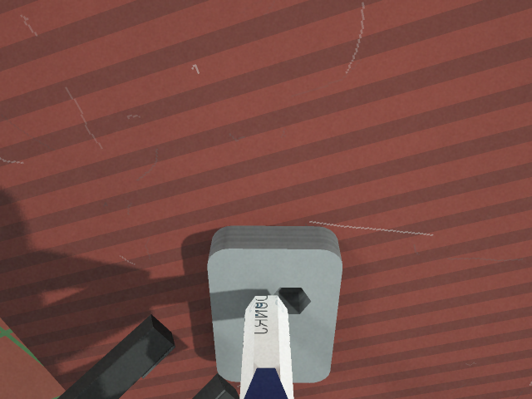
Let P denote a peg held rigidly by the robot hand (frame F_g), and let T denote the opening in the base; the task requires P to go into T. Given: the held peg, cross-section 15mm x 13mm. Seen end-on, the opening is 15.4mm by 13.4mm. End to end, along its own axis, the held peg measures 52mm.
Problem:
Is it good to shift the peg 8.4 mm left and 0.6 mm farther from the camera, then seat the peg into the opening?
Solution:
Not yet. That move goes the wrong way. Tilt the peg's tail end 6° farther from the camera, pivoting on its tip. Move the peg 8.4 mm right and 0.6 mm farther from the camera. Then push it straight in.
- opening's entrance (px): (289, 301)
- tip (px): (266, 310)
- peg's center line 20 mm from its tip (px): (266, 352)
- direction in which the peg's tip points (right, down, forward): [0.00, -0.44, 0.90]
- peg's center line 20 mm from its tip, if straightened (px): (265, 357)
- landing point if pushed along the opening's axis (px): (266, 300)
